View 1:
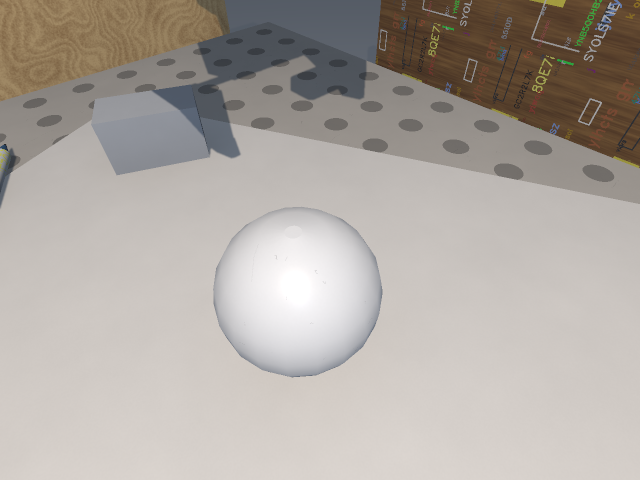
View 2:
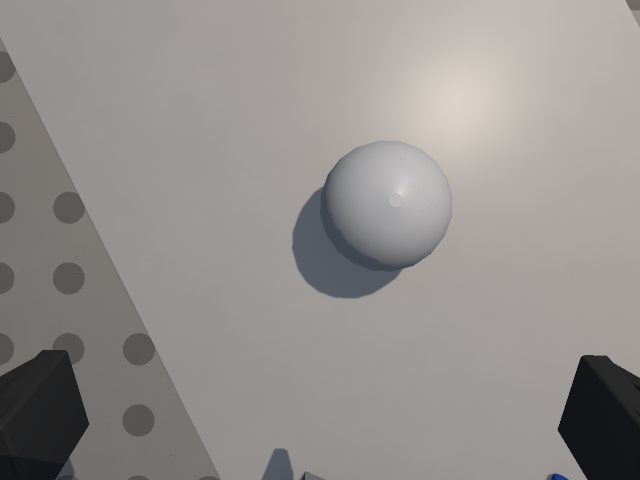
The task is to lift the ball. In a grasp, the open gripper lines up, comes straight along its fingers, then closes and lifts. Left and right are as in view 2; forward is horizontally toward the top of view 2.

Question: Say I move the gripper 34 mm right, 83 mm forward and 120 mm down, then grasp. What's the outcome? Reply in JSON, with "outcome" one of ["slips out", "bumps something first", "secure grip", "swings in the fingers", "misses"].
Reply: {"outcome": "slips out"}

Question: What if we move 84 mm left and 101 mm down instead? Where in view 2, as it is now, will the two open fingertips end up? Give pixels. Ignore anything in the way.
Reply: (19, 311) and (246, 313)
